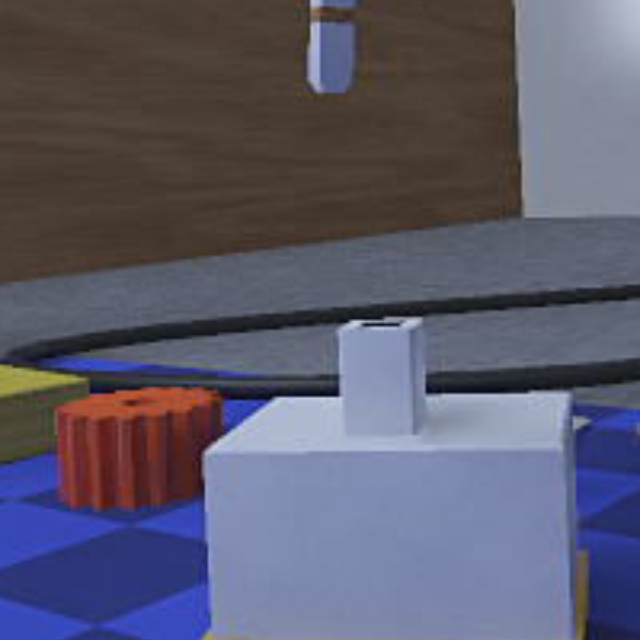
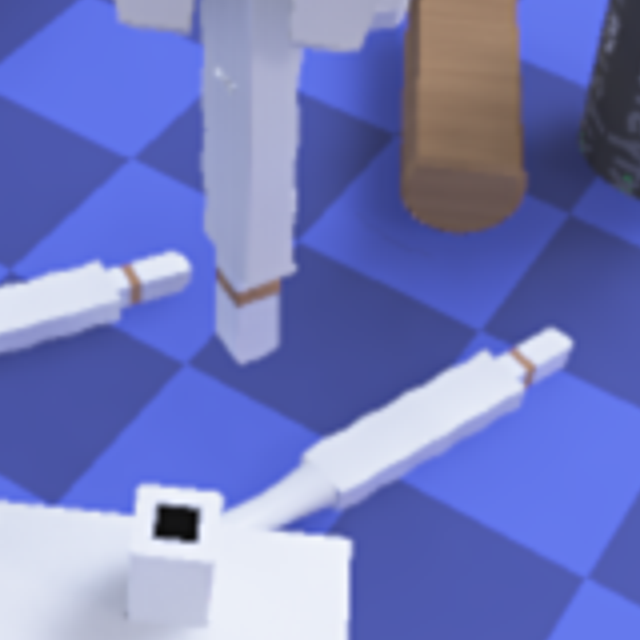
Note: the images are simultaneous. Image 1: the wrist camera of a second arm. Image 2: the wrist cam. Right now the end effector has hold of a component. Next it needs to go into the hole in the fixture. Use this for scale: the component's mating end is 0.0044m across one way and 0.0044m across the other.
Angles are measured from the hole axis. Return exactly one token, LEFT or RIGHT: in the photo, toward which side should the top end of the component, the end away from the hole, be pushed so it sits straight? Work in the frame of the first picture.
LEFT

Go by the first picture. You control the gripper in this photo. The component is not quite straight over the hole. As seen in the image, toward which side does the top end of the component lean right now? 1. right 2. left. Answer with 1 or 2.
1

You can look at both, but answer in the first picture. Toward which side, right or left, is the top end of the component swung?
right

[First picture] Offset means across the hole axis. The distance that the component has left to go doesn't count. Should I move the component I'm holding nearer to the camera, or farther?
I should move it nearer.

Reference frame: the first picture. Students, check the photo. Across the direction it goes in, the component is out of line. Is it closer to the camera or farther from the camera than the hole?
Farther

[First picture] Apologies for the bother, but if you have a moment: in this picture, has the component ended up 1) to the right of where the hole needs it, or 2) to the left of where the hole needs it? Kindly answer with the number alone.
2

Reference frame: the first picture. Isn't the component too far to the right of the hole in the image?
No

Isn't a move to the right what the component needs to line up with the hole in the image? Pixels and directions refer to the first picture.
Yes
